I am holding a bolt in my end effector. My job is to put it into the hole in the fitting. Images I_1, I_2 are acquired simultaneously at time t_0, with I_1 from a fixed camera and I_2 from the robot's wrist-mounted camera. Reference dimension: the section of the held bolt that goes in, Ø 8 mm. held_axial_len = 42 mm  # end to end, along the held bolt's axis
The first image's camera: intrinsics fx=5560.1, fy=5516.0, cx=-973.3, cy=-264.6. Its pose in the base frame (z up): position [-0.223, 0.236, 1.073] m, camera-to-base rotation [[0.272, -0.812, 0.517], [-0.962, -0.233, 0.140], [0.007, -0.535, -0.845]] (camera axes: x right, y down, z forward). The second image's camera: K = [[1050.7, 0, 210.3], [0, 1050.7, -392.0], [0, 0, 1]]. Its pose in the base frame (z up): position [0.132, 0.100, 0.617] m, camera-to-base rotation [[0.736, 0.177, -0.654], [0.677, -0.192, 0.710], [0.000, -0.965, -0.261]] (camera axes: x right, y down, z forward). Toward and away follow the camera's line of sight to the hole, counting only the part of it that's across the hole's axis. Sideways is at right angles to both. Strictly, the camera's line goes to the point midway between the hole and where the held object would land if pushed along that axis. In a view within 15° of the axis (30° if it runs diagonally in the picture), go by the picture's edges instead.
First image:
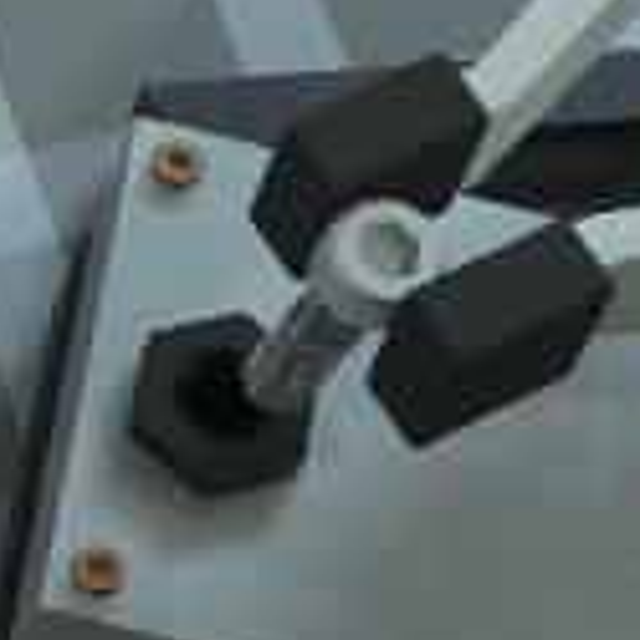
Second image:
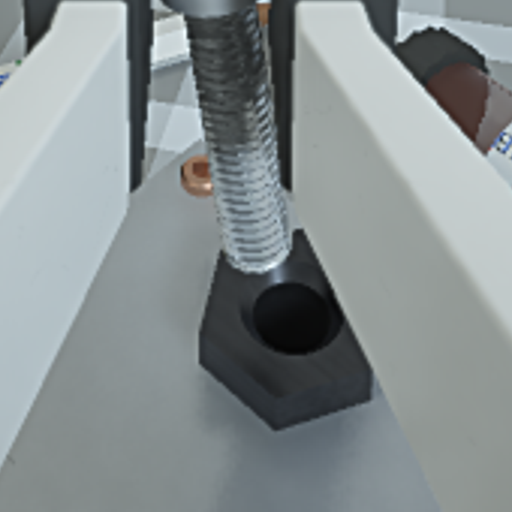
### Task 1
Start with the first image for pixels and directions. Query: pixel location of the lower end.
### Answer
(277, 379)

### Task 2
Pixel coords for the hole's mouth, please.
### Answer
(226, 395)

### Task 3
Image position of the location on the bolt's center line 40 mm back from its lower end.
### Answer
(384, 255)

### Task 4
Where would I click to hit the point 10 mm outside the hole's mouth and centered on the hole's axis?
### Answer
(244, 356)

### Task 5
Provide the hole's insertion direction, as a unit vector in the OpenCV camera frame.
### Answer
[-0.01, 0.54, 0.84]

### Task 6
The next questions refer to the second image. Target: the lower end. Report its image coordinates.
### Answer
(257, 243)

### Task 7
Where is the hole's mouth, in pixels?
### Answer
(291, 305)

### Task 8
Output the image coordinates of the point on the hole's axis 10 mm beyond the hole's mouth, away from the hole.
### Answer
(293, 235)

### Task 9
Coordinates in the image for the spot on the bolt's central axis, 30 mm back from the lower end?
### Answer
(221, 13)

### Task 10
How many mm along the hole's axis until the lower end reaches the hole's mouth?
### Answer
10.4 mm

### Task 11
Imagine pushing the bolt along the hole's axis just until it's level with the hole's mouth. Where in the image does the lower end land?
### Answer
(256, 317)

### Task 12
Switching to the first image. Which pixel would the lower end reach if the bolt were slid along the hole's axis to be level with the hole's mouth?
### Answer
(259, 420)

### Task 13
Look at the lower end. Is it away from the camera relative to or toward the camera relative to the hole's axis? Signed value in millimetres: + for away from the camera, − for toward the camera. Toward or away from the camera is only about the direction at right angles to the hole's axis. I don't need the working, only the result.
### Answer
-1.1

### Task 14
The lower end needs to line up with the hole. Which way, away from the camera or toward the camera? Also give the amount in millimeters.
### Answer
away, 1.1 mm

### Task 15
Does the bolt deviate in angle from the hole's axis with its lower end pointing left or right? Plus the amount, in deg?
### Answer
left, 7°

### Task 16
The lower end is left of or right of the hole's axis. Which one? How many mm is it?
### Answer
right, 4.3 mm

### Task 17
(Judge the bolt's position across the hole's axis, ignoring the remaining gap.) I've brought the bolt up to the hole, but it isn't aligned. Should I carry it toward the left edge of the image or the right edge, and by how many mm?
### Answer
The left edge, 4.3 mm

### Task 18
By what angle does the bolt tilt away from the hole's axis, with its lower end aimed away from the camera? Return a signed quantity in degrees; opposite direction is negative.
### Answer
4

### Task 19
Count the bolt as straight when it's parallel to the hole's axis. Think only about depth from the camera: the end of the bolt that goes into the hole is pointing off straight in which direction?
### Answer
Away from the camera

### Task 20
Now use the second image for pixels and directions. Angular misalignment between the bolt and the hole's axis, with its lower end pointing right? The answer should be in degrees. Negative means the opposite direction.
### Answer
8

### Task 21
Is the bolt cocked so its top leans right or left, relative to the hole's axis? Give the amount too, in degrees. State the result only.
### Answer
left, 8°

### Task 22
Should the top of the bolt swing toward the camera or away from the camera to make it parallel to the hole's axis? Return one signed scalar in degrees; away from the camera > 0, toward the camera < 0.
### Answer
1
